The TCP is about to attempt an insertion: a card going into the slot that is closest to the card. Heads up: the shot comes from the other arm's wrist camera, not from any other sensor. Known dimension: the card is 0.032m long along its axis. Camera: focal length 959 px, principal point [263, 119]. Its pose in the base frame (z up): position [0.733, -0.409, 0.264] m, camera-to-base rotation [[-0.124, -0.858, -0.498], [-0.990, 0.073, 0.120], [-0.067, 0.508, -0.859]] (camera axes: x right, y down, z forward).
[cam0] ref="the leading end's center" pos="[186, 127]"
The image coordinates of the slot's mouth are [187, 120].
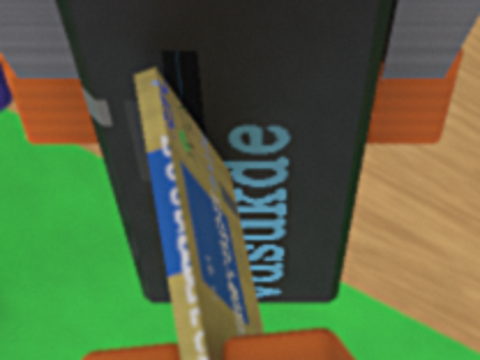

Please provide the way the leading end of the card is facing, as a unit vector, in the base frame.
[0.49, 0.20, -0.85]
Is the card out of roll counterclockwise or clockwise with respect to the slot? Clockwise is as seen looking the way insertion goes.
counterclockwise
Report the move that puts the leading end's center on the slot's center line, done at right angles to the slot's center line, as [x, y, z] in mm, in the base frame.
[-0.2, 0.0, -0.1]
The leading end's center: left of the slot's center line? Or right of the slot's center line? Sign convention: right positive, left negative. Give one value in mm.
0.0
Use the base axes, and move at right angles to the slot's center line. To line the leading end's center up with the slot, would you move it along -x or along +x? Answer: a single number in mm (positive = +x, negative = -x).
-0.2
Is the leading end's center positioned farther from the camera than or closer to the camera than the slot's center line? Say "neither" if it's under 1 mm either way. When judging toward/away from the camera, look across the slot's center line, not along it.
neither
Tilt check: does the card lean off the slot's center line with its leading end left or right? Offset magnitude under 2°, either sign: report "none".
left
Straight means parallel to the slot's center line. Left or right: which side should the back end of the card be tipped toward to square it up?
Left
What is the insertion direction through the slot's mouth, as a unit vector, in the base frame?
[0.48, 0.00, -0.88]
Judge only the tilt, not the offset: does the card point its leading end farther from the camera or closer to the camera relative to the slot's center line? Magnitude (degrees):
farther, 1°
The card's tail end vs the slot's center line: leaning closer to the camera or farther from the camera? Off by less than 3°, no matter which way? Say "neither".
neither
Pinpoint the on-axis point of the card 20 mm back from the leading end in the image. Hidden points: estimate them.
[221, 306]
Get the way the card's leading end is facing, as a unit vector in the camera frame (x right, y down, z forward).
[-0.20, -0.84, 0.51]
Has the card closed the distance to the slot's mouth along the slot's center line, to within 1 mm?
yes
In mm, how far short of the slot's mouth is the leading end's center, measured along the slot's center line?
1.0 mm
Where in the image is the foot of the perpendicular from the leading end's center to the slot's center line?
[187, 128]
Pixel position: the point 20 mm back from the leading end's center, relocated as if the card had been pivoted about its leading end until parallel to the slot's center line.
[177, 310]
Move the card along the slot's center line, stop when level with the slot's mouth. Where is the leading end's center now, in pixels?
[187, 119]
